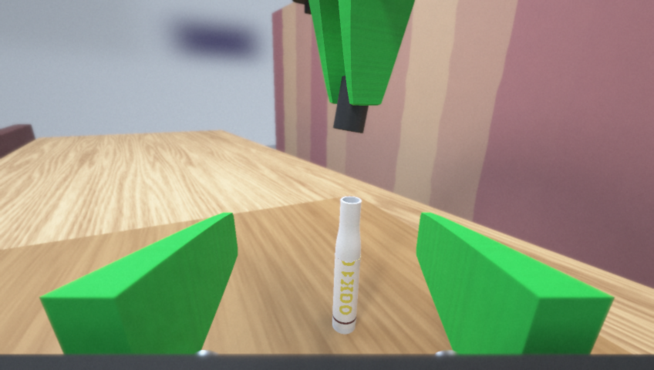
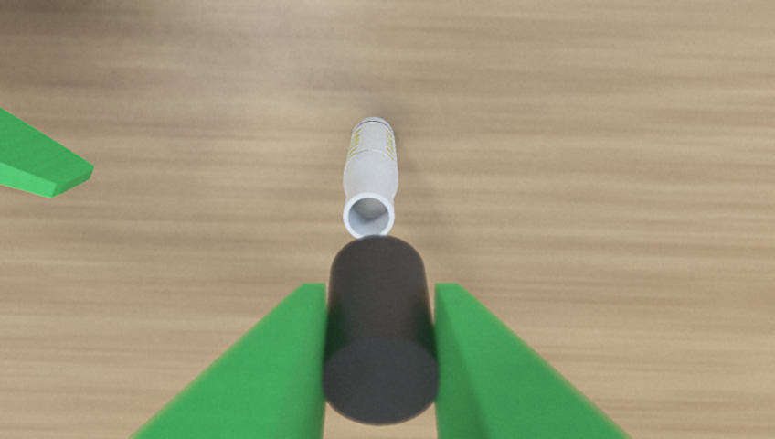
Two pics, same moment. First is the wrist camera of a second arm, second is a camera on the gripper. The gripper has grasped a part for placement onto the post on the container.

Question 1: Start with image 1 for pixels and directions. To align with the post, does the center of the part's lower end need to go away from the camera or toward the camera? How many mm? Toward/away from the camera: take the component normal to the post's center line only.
Toward, 0.2 mm
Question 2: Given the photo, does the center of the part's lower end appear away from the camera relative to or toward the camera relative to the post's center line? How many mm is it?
Away, 0.2 mm
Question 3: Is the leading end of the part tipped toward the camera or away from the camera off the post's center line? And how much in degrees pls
Toward, 7 deg
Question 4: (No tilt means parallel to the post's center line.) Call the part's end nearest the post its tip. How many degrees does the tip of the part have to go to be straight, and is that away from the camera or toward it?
7°, away from the camera
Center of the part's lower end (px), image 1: (347, 130)
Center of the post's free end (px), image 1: (351, 199)
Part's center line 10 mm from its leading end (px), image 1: (351, 111)
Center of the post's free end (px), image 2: (368, 217)
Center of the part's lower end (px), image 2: (377, 274)
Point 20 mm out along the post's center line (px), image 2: (366, 249)
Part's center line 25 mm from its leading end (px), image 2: (381, 378)
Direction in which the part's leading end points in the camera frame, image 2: [-0.02, -0.49, 0.87]
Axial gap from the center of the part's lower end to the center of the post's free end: 38.6 mm
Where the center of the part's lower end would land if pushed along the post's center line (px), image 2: (378, 205)
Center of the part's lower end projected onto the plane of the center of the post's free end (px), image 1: (344, 199)
